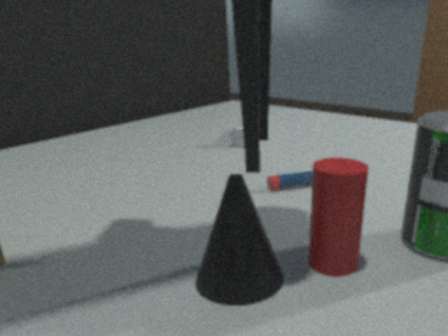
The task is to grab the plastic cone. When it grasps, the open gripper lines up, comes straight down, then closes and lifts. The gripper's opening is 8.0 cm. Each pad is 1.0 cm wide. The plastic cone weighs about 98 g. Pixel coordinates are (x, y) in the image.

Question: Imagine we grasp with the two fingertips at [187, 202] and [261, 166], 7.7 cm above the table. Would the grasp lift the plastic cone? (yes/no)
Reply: yes
